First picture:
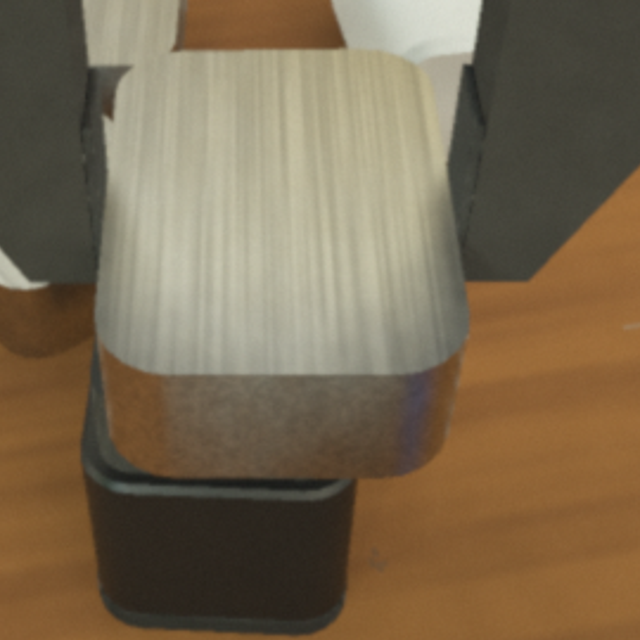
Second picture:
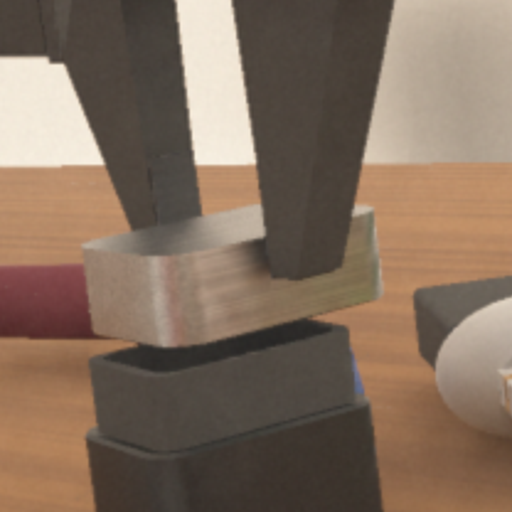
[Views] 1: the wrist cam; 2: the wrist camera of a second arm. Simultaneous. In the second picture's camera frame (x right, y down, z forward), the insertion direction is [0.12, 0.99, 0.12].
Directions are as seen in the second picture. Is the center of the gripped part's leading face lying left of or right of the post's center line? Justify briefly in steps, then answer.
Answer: Bottom at (238, 313), post at (218, 343)
Gap along the axis ≈ 2.7 mm
Pushed straight on, it lands at (240, 330)
Its miss has a component of 24.0 px right
Scale that way ≈ 6.68 px/mm
Offset = 24.0 / 6.68 = 3.6 mm
Answer: Right

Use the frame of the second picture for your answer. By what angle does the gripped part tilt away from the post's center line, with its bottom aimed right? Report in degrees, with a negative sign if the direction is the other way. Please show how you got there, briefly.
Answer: Bottom at (238, 313)
10 mm back along its center line: (230, 248)
If it were straight, that would be at (230, 248)
The difference has a component of 0.0 px right
At about 6.63 px/mm, that's 0.0 / 6.63 = 0.0 mm
Its tail end leans asin(0.0 / 10) = 0° that way
Answer: 0

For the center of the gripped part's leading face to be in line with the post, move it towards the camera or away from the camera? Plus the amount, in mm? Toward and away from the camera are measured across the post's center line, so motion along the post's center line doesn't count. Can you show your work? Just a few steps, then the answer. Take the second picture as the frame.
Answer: The second picture: bottom at (238, 313), post at (218, 343)
The first picture: bottom at (273, 302), post at (225, 267)
Let g be the gap along the axis, d the offset away from the second picture's camera, and s the offset to the right in the second picture
s ≈ 3.6 mm
In the second picture it looks 4.2 mm out along the axis: 0.98 g + 0.2 d = 4.2
In the first picture it looks 4.4 mm across the axis (right is positive): 0.84 d - 0.55 s = 4.4
Solving: g = 2.7 mm, d = 7.6 mm
Answer: 7.6 mm towards

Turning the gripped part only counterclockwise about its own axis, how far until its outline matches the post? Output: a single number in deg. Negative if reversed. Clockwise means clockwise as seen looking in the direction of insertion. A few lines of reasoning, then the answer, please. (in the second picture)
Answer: Across its bottom, its midline runs from (126, 341) to (343, 286)
Matched to the post, that would run from (123, 341) to (346, 287)
So it's rolled about 2° counterclockwise
Answer: -2
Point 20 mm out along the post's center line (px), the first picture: (223, 102)
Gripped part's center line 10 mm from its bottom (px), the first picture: (276, 222)
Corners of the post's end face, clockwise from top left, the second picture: (79, 359), (273, 312), (357, 327), (155, 379)
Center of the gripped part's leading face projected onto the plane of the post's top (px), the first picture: (273, 321)

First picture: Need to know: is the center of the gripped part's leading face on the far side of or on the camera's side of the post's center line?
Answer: Camera's side
